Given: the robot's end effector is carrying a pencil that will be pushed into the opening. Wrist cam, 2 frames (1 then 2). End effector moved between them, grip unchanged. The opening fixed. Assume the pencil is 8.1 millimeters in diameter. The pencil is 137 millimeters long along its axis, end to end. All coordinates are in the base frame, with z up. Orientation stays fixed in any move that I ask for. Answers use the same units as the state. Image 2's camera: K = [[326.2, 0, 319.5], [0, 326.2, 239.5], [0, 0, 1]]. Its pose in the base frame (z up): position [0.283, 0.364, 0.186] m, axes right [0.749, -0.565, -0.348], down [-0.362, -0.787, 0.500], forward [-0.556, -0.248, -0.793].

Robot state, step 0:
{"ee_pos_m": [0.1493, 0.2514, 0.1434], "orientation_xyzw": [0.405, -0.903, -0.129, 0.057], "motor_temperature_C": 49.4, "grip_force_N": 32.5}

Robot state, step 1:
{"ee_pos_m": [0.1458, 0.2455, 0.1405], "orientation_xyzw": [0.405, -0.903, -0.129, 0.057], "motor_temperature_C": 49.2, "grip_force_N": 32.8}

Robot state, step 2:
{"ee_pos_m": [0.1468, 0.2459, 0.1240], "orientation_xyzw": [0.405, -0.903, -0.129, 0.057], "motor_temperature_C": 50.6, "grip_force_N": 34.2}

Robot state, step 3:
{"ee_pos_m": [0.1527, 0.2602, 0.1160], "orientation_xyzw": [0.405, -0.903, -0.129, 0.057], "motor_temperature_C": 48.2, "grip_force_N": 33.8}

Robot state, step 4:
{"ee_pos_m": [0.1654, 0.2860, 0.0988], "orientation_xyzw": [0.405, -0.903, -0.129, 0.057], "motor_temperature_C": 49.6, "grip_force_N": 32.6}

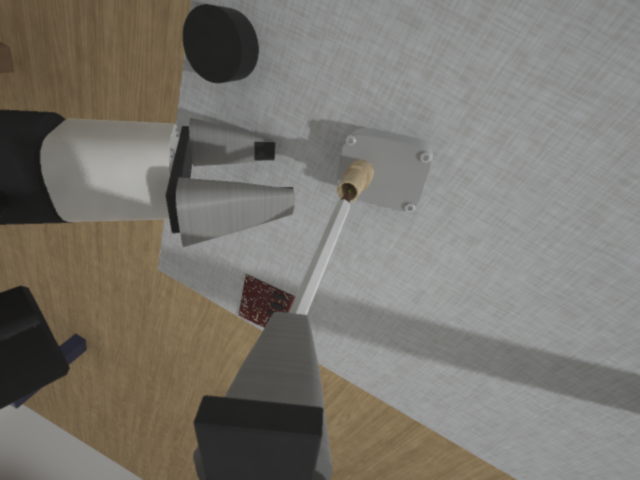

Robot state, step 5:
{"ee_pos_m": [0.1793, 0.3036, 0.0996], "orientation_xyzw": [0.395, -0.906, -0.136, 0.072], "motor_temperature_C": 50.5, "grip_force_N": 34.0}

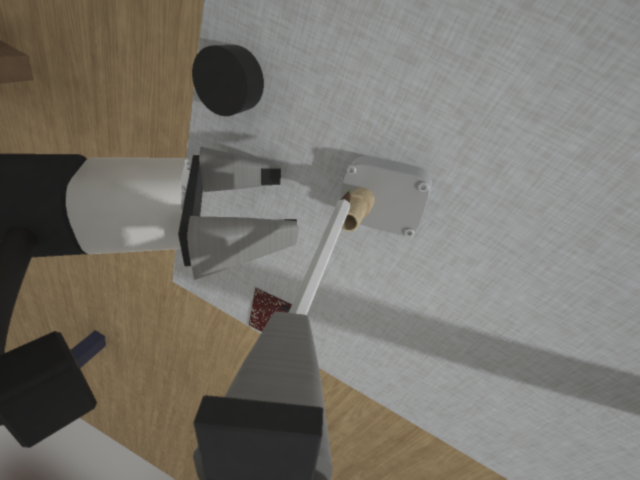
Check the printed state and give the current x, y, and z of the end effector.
[0.1793, 0.3036, 0.0996]
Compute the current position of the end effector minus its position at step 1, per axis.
[0.0335, 0.0581, -0.0409]
